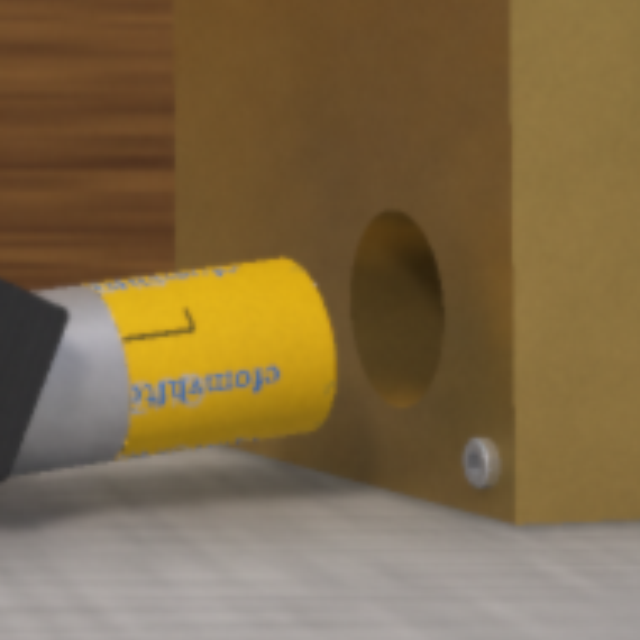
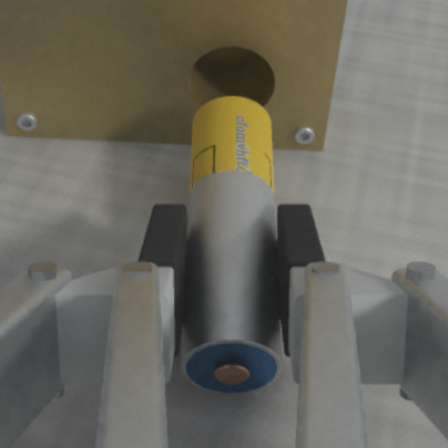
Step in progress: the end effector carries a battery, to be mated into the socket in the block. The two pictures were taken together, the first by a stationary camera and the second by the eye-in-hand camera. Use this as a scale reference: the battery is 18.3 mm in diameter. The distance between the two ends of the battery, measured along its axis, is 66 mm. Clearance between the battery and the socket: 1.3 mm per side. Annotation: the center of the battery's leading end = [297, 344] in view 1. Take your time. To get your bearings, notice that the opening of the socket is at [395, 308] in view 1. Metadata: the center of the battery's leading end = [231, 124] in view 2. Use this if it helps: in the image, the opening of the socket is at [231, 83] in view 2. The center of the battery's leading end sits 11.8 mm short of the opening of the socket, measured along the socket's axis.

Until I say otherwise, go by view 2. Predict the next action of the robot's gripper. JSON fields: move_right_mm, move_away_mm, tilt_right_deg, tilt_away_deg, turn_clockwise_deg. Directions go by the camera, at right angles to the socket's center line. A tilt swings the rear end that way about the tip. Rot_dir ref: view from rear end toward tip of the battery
{"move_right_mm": 0.0, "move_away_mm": -3.5, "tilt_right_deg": 0, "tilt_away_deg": -6, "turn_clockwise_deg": 0}

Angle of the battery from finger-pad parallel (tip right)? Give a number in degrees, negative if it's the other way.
0
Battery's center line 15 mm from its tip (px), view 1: [168, 362]
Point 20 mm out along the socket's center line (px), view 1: [225, 312]
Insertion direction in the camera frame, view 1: [0.96, 0.02, 0.29]
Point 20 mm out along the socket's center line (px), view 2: [231, 134]
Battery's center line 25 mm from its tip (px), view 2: [231, 204]
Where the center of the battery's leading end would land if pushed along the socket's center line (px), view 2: [231, 95]
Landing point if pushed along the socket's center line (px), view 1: [397, 341]

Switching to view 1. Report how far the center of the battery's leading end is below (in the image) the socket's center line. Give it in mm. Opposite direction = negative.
3.5

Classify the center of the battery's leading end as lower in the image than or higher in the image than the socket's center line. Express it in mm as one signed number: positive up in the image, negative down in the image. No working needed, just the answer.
-3.5
